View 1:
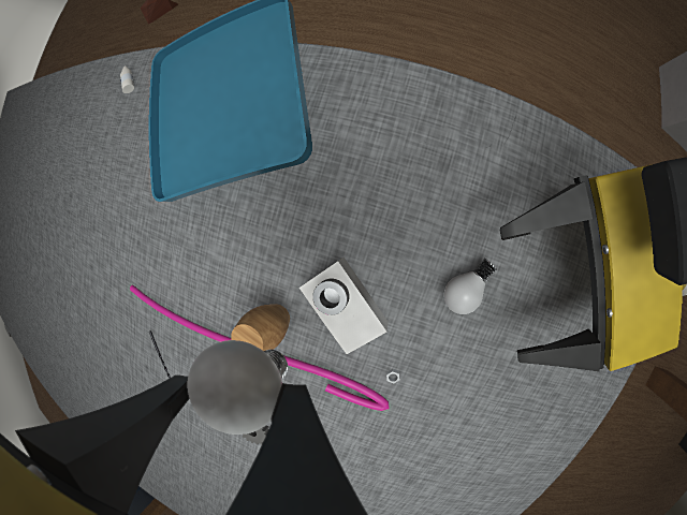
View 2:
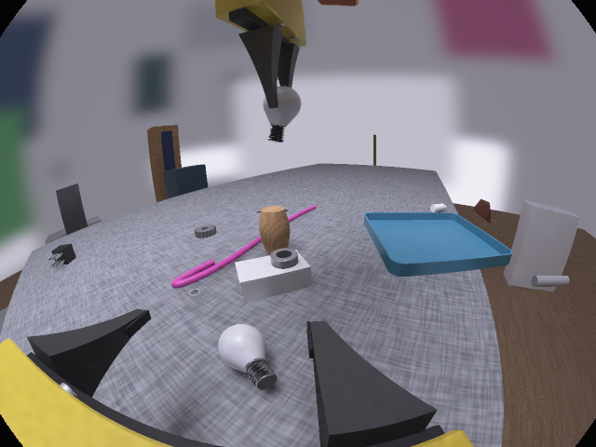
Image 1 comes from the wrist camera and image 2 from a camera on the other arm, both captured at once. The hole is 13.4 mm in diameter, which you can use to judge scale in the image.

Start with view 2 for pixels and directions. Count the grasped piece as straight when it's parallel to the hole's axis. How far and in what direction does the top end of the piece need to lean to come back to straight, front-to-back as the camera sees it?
6° away from the camera

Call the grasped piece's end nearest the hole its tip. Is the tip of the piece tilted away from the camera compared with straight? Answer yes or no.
yes

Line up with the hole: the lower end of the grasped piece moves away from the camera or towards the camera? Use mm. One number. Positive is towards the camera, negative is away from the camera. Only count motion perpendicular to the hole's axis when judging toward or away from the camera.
-1.1

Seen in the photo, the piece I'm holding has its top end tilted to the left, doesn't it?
No

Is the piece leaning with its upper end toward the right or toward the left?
Its upper end is leaning toward the right.

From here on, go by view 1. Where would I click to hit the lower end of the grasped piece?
x=273, y=364

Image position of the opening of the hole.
x=329, y=298

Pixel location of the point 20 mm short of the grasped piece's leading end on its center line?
x=247, y=380

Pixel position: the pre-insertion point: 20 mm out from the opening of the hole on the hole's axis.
x=321, y=307

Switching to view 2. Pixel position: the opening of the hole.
x=284, y=254

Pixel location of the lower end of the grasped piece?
x=275, y=141

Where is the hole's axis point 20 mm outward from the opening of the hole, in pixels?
x=282, y=231

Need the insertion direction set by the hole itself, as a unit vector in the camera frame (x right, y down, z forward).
[0.05, 0.94, 0.35]

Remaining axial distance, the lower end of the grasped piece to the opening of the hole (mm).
89.3 mm

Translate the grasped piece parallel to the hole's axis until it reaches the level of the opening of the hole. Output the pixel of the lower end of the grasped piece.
x=283, y=254

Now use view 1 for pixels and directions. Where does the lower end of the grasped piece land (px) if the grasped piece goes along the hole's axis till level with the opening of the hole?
x=331, y=298

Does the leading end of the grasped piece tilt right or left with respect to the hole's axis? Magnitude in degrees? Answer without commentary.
2° left

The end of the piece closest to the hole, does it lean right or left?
It leans left.
